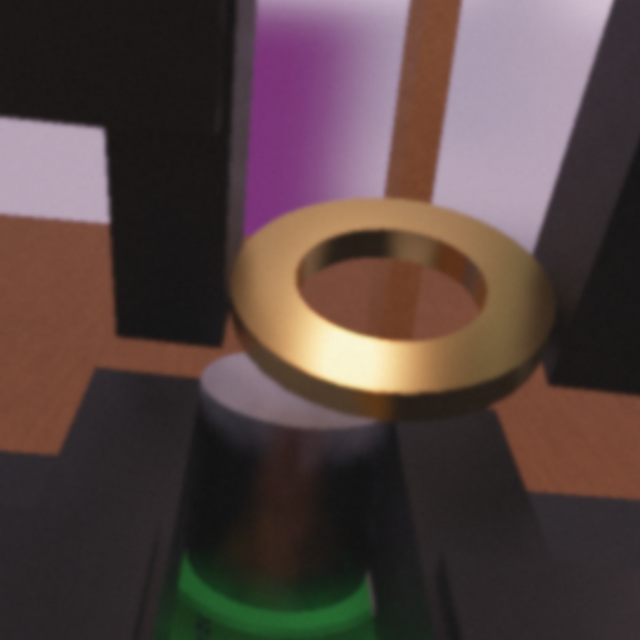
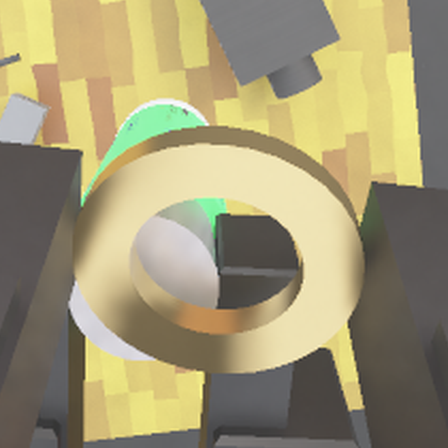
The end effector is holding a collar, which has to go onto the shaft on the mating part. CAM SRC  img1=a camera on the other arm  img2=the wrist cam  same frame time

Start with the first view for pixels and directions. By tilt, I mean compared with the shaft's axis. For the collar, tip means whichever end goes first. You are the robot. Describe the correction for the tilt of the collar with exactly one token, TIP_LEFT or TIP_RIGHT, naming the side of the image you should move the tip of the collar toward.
TIP_LEFT
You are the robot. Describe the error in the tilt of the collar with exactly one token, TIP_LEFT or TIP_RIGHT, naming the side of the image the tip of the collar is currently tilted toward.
TIP_RIGHT
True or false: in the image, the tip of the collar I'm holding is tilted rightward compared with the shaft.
True
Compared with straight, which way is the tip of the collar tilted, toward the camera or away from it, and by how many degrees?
Away from the camera, 22°
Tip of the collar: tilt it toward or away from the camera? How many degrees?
Toward, 22°
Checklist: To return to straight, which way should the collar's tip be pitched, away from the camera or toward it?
The tip should be pitched 22° toward the camera.
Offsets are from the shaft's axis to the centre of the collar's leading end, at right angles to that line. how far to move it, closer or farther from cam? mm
closer, 10 mm
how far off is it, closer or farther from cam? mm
farther, 10 mm
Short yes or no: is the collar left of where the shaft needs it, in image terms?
No
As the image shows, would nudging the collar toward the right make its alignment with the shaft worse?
Yes
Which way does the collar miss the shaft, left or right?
right
